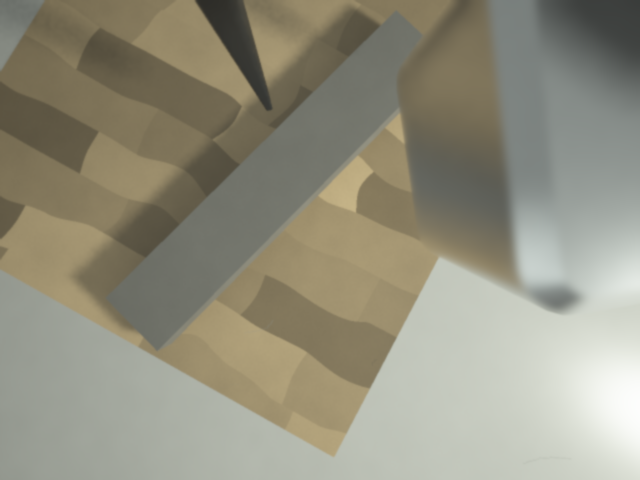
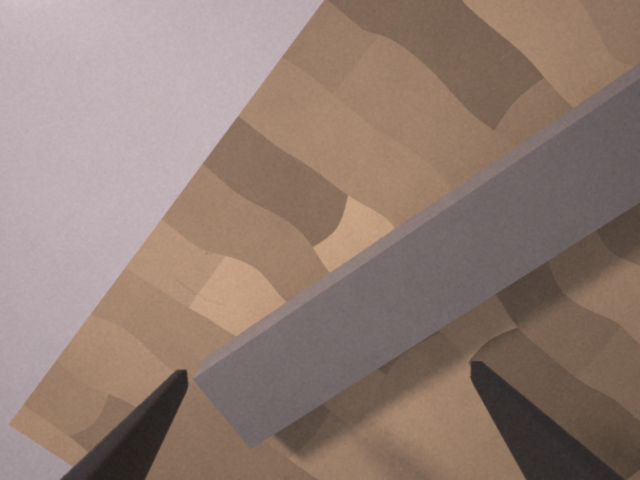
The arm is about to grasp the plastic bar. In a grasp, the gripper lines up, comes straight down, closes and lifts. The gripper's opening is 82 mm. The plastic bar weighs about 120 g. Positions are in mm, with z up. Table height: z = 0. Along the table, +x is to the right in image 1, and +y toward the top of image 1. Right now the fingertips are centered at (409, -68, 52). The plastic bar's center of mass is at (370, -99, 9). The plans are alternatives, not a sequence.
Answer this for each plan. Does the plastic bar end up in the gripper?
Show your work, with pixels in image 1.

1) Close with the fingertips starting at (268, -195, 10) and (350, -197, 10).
Open fingertips: (80, 364) and (241, 367)
Their height above the table: 10 mm
Way in: clear.
Between the pads: nothing. They close 6 mm to the side of it.
Answer: No

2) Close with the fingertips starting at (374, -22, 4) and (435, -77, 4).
Open fingertips: (290, 44) and (402, 140)
Their height above the table: 4 mm
Way in: clear.
The fingers overlap it by 13 mm from their tips.
Width at the pads: 36 mm
Once gripped, the pads press on it head-on.
Weight: about 120 g
Center of mass: (282, 179), 60 mm horizontally from the middle of where it's gripped
The pads can hold that.
Answer: Yes

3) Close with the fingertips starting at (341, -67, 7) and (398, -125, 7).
Open fingertips: (228, 120) and (335, 228)
Their height above the table: 7 mm
Way in: clear.
The fingers overlap it by 11 mm from their tips.
Width at the pads: 36 mm
Once gripped, the pads press on it head-on.
Weight: about 120 g
Center of mass: (282, 179), 2 mm horizontally from the middle of where it's gripped
The pads can hold that.
Answer: Yes

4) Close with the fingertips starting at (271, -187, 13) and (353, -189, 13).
Open fingertips: (83, 350) and (246, 353)
Their height above the table: 13 mm
Way in: clear.
The fingers overlap it by 5 mm from their tips.
They meet a corner or a slope.
That's too steep for friction to hold.
Answer: No

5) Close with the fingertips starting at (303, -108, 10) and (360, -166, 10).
Open fingertips: (154, 194) and (262, 307)
Their height above the table: 10 mm
Way in: clear.
The fingers overlap it by 8 mm from their tips.
Width at the pads: 36 mm
Once gripped, the pads press on it head-on.
Weight: about 120 g
Center of mass: (282, 179), 54 mm horizontally from the middle of where it's gripped
The pads can hold that.
Answer: Yes

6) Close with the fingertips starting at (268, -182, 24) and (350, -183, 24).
Open fingertips: (61, 343) and (234, 347)
Their height above the table: 24 mm
Way in: clear.
Between the pads: nothing. They close 7 mm short of it.
Answer: No

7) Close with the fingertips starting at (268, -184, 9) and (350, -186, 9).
Open fingertips: (82, 342) and (242, 345)
Their height above the table: 9 mm
Way in: clear.
The fingers overlap it by 8 mm from their tips.
They meet a corner or a slope.
That's too steep for friction to hold.
Answer: No

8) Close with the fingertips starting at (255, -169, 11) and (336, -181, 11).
Open fingertips: (56, 312) and (214, 336)
Their height above the table: 11 mm
Way in: clear.
The fingers overlap it by 7 mm from their tips.
They meet a corner or a slope.
That's too steep for friction to hold.
Answer: No
